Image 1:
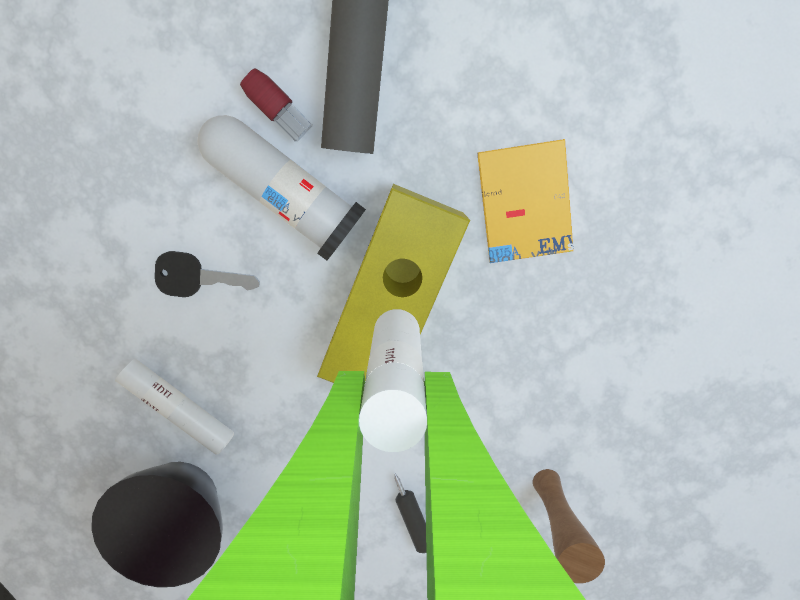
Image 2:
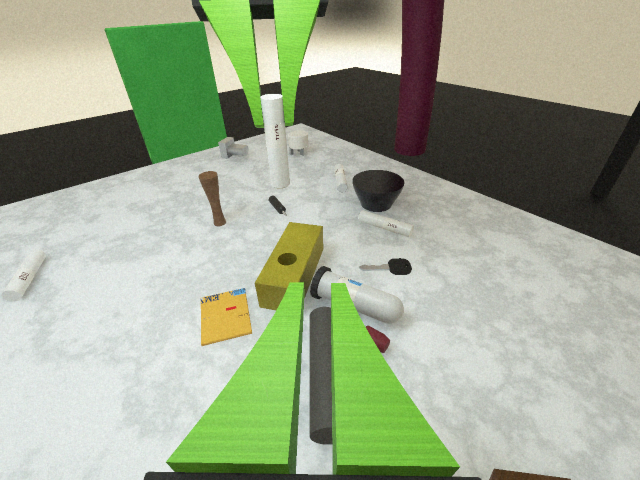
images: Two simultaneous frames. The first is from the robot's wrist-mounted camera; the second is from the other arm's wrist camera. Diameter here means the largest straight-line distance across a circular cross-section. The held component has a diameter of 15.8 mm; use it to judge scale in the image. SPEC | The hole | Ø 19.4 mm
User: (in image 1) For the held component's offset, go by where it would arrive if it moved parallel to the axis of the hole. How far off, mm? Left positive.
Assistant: 1.7 mm
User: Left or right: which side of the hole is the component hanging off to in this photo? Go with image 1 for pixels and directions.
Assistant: left
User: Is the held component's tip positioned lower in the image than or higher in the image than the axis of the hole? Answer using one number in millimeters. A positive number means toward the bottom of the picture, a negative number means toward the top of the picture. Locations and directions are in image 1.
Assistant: 0.2
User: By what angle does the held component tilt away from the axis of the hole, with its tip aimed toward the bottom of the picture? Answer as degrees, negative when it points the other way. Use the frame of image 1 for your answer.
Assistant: 0
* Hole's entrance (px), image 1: (402, 278)
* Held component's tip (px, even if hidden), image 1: (396, 330)
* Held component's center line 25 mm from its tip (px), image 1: (395, 354)
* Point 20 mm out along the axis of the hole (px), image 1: (402, 287)
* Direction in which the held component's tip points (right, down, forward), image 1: [0.01, -0.25, 0.97]
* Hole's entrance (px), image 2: (287, 258)
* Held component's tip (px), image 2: (280, 184)
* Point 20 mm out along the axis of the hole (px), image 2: (285, 243)
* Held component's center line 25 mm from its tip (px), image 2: (277, 156)
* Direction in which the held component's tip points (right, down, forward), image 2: [0.03, 0.79, 0.61]
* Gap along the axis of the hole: 82.7 mm
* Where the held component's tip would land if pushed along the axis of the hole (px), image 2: (288, 258)
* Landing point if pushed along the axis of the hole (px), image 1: (399, 278)
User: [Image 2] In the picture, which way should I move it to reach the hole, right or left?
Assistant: left
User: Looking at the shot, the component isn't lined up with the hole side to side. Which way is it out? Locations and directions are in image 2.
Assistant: Right
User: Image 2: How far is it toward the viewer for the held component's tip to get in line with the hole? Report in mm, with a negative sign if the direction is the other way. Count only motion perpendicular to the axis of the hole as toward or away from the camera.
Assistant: 0.2
